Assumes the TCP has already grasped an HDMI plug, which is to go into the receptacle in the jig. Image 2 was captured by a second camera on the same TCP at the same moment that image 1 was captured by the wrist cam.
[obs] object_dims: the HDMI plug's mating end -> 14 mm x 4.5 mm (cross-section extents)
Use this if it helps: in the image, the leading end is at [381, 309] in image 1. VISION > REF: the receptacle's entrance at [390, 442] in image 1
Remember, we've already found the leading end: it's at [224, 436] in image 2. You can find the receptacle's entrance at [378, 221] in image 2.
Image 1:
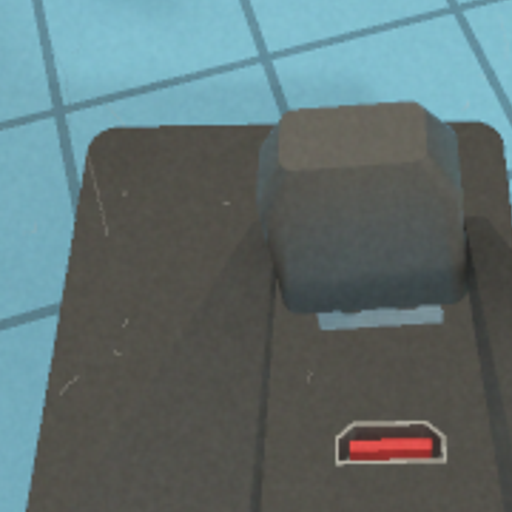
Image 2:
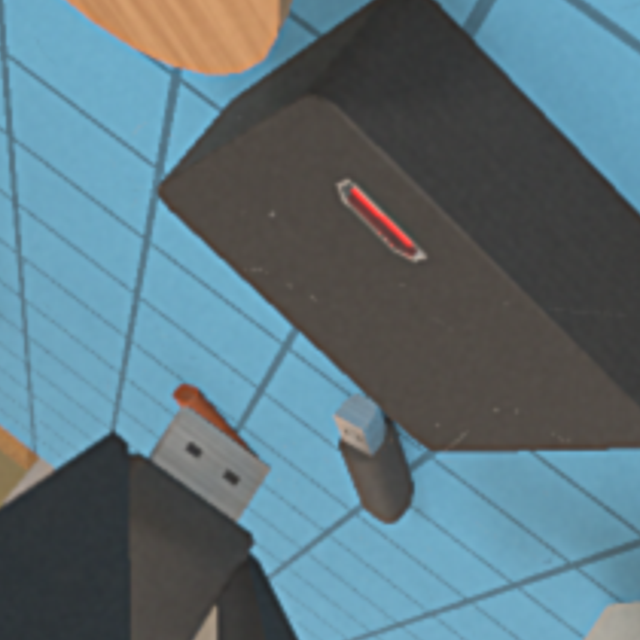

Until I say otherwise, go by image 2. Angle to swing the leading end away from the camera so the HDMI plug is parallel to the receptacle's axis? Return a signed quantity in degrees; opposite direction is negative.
1
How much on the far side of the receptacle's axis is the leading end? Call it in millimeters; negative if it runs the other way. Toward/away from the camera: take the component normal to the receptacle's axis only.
0.5
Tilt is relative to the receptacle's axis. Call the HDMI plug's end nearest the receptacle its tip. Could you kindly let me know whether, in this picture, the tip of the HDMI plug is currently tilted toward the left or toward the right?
The tip is tilted toward the left.
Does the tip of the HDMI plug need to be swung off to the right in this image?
Yes.
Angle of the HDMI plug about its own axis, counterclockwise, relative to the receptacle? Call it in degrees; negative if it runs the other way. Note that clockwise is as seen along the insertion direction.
0
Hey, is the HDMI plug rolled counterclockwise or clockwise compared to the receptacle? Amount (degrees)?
0°
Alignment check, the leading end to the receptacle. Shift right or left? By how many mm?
left, 1.6 mm
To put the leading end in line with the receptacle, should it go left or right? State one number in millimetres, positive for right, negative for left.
-1.6
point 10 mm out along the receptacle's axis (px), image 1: [391, 410]
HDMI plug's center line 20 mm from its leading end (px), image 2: [140, 566]
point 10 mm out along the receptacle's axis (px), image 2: [335, 275]
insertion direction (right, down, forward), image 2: [0.61, -0.76, 0.23]
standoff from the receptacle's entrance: 36.8 mm
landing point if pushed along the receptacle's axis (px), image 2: [387, 230]
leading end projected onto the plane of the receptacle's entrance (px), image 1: [377, 442]
